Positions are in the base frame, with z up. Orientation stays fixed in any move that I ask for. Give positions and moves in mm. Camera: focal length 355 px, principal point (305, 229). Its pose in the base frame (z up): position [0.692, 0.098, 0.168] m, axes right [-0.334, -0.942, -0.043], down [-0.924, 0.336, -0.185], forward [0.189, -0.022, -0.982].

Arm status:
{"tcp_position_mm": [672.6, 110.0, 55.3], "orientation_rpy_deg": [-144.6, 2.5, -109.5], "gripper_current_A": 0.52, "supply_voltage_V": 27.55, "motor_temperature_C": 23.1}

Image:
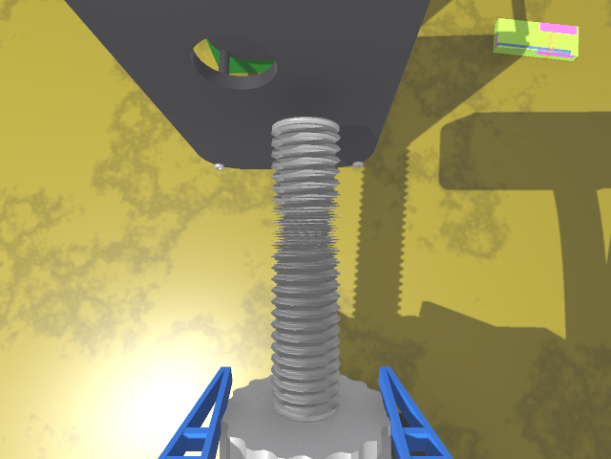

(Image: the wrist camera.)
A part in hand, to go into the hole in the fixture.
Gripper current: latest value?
0.52 A
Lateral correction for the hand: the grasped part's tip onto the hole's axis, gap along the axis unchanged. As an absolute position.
[678.3, 126.1, 70.2]
